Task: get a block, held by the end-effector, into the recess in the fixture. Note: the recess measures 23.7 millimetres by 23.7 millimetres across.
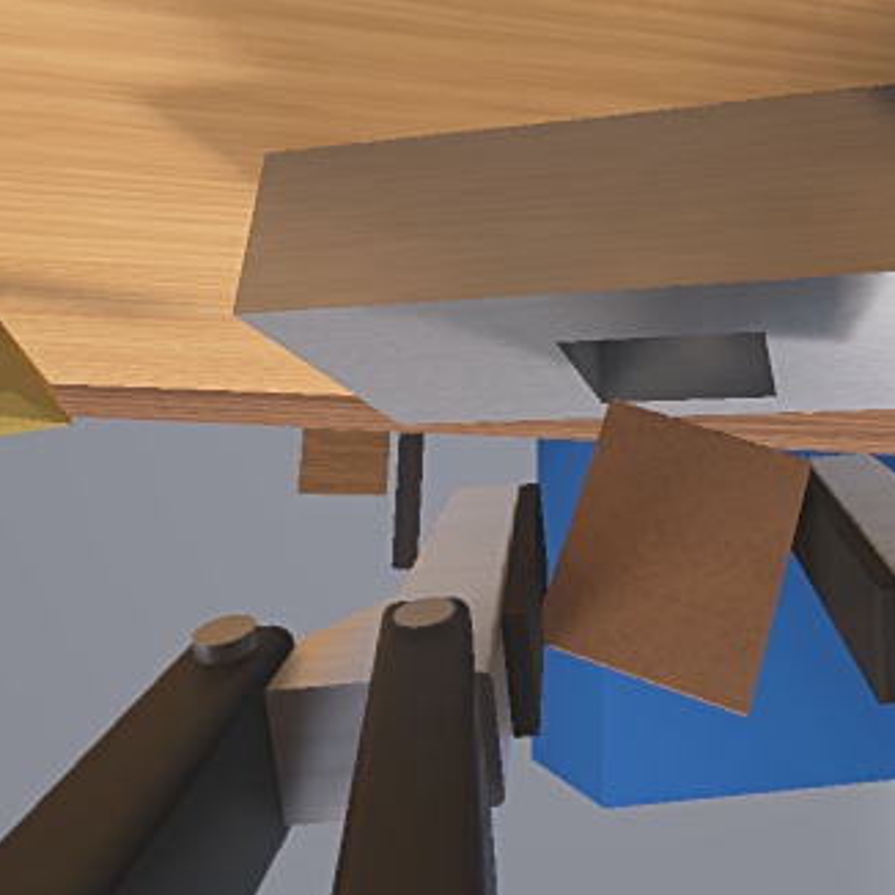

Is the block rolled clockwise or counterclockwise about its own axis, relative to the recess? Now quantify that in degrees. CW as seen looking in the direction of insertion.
12 degrees clockwise
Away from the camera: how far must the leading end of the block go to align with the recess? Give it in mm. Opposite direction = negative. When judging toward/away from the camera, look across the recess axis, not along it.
3
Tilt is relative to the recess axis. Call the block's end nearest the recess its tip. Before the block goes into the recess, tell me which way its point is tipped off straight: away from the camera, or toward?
Toward
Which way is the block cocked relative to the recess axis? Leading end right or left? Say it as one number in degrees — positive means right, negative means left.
16
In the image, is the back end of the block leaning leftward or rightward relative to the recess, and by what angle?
Leftward, 16°
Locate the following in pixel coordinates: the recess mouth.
(673, 371)
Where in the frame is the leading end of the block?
(702, 446)
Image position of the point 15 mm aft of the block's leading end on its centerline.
(664, 575)
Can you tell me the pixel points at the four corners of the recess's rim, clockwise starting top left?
(555, 342), (764, 331), (777, 396), (601, 403)
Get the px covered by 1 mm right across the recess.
8.2
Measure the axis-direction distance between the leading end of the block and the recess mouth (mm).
10
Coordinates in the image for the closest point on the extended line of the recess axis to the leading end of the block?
(673, 453)
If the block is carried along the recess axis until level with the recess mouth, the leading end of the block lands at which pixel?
(701, 362)
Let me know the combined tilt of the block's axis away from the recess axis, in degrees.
17
